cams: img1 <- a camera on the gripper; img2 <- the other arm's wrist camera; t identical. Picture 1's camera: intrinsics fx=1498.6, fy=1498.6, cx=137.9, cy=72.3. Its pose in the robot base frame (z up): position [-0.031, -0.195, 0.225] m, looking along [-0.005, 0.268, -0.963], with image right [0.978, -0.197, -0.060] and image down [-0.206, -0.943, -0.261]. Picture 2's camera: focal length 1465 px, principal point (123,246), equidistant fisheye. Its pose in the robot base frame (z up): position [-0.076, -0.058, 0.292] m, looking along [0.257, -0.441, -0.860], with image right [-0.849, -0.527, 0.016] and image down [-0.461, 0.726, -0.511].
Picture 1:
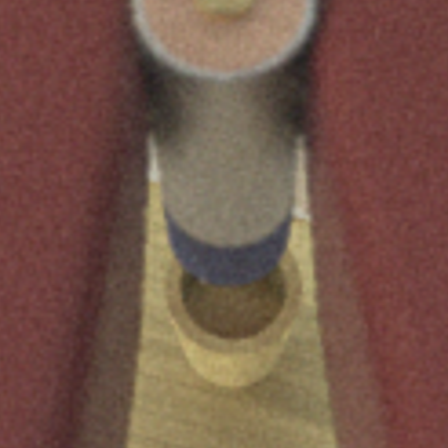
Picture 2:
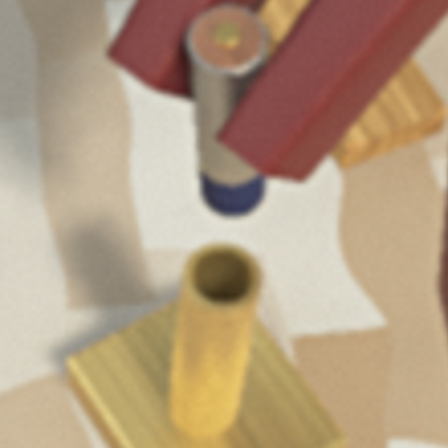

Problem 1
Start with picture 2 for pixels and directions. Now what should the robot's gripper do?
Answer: Swing the grasped battery's top 5° to the right and 7° further from the camera, pivoting on its lower end. Move the grasped battery 1.3 mm further from the camera. Then guide it straight in.
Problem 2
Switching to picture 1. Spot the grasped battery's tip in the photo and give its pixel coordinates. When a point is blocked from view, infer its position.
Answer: (228,227)
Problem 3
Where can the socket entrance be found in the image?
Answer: (233,286)
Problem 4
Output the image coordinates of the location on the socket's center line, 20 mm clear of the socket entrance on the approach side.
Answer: (233,259)
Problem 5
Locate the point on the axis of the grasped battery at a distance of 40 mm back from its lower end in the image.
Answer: (224,25)
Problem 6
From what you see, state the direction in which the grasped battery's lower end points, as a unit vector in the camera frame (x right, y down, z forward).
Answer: [0.06, 0.40, 0.92]
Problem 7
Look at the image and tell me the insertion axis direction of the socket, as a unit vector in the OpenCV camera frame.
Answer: [0.06, 0.26, 0.96]
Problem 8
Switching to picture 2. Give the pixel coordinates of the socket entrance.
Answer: (222,276)
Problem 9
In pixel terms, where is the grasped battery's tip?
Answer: (232,189)
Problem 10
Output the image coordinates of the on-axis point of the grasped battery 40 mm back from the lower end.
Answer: (228,53)
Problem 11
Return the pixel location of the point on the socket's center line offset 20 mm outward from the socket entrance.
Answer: (231,216)
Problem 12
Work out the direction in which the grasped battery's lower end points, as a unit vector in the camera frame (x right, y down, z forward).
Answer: [0.08, 0.42, 0.91]
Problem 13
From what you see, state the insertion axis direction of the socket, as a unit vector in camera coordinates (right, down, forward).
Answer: [-0.02, 0.51, 0.86]
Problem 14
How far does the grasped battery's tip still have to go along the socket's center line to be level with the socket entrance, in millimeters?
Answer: 29.9 mm
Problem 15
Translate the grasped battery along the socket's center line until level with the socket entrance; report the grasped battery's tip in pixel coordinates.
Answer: (219,282)
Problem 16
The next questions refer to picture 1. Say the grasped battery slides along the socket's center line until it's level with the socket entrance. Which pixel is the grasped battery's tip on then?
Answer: (229,274)
